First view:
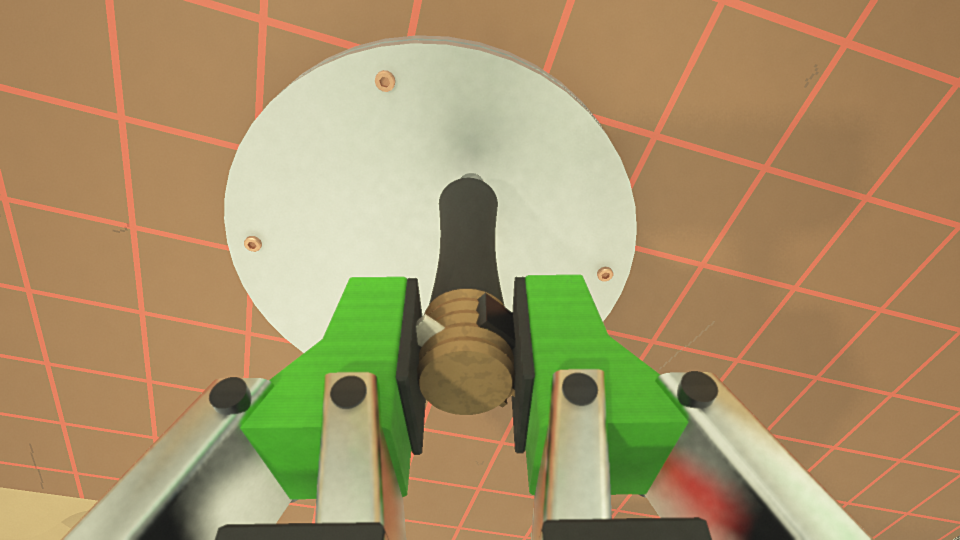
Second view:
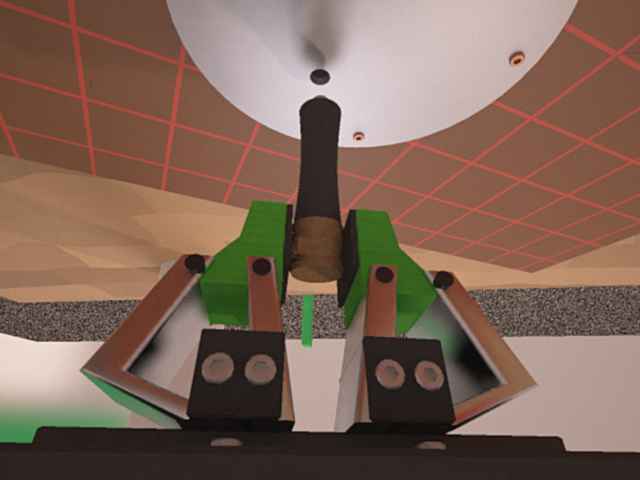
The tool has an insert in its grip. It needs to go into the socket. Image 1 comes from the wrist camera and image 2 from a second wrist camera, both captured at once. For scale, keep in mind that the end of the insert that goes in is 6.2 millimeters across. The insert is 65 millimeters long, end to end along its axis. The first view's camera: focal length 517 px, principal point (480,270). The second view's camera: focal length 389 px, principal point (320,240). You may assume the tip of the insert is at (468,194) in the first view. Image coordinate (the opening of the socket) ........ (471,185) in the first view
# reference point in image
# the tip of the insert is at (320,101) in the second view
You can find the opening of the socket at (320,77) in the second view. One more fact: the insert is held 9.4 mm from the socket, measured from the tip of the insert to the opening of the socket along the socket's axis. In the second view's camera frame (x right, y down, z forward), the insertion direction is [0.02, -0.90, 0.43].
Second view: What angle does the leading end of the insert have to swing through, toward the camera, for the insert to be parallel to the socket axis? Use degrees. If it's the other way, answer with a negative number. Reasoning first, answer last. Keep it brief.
Leading end at (320,101)
50 mm back along its center line: (317,226)
If it were straight, that would be at (317,226)
The difference has a component of 0.0 px away from the camera
At about 1.54 px/mm, that's 0.0 / 1.54 = 0.0 mm
Its back end leans asin(0.0 / 50) = 0° that way
Answer: 0
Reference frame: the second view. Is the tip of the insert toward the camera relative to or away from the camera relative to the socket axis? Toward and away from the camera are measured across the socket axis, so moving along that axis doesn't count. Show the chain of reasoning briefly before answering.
The second view: leading end at (320,101), socket at (320,77)
The first view: leading end at (468,194), socket at (471,185)
Let g be the gap along the axis, d the offset away from the second view's camera, and s the offset to the right in the second view
s ≈ 0.5 mm
In the second view it looks 7.7 mm out along the axis: 0.67 g + 0.74 d = 7.7
In the first view it looks 2.3 mm out along the axis: 0.43 g - 0.89 d + 0.12 s = 2.3
Solving: g = 9.3 mm, d = 2.0 mm
Answer: away
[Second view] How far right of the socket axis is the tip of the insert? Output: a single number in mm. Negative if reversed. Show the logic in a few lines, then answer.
Leading end at (320,101), socket at (320,77)
Gap along the axis ≈ 9.4 mm
Pushed straight in, it lands at (321,81)
Its miss has a component of 1.2 px right
Scale that way ≈ 2.76 px/mm
Offset = 1.2 / 2.76 = 0.4 mm
Answer: 0.4
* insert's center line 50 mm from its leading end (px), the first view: (466,320)
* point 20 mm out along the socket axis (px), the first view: (471,221)
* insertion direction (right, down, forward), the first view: [-0.01, -0.57, 0.82]
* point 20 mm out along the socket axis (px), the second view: (318,120)
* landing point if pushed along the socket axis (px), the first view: (468,179)
